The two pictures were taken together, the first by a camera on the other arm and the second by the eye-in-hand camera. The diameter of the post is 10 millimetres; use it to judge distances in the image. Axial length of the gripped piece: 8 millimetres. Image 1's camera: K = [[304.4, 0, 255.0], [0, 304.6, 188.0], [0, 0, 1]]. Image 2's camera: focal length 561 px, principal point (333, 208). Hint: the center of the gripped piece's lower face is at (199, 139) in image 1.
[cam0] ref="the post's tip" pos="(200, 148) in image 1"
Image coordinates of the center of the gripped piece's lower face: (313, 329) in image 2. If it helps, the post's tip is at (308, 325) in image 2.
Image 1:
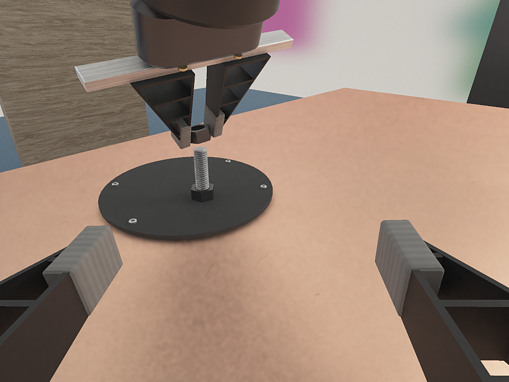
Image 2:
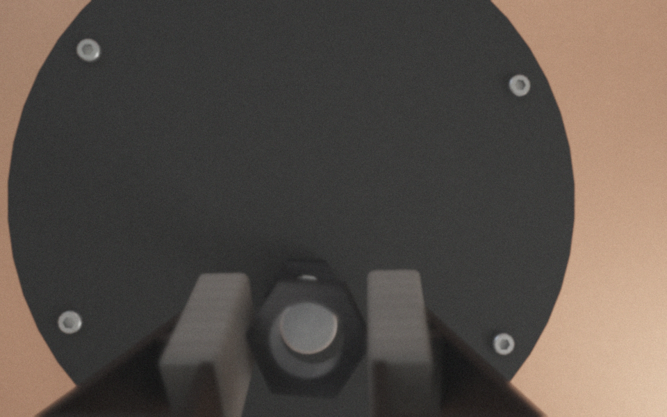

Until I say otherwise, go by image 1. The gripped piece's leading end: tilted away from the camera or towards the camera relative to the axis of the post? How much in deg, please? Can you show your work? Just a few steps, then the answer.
If it were straight, the gripped piece would be seen about 72° from end-on
It's seen about 71° from end-on
Its back end leans 72 - 71 = 1° towards the camera, so its leading end points away from the camera
So: 1° away
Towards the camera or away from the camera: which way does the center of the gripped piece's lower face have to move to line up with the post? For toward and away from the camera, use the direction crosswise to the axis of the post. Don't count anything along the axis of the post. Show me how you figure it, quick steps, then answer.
Leading end at (199, 139), post at (200, 148)
Gap along the axis ≈ 6.4 mm
Pushed straight on, it lands at (200, 148)
Its miss has a component of 0.4 px away from the camera
Scale that way ≈ 0.47 px/mm
Offset = 0.4 / 0.47 = 0.9 mm
So: towards
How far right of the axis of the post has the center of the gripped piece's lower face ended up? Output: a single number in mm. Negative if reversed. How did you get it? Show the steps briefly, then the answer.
Leading end at (199, 139), post at (200, 148)
Gap along the axis ≈ 6.4 mm
Pushed straight on, it lands at (200, 148)
Its miss has a component of 0.4 px right
Scale that way ≈ 1.43 px/mm
Offset = 0.4 / 1.43 = 0.3 mm
So: 0.3
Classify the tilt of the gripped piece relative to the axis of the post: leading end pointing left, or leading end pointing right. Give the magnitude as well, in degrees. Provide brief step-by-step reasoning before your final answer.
Leading end at (199, 139)
10 mm back along its center line: (196, 125)
If it were straight, that would be at (198, 125)
The difference has a component of 2.1 px left
At about 1.48 px/mm, that's 2.1 / 1.48 = 1.4 mm
Its back end leans asin(1.4 / 10) = 8° that way, so its leading end points right
So: 8° right
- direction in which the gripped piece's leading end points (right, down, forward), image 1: [0.11, 0.86, 0.50]
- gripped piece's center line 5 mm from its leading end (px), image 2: (309, 335)
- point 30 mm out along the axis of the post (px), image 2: (314, 377)
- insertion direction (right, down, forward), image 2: [-0.07, 0.01, 1.00]
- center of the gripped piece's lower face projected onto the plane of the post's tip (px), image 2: (312, 321)
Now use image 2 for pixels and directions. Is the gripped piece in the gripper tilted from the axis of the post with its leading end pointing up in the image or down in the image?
down
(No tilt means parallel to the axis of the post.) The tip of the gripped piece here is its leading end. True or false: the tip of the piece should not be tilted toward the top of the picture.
False
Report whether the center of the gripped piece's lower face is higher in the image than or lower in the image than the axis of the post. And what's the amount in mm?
0.6 mm higher
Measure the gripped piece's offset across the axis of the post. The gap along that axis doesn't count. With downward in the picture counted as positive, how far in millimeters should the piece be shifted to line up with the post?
+0.6 mm
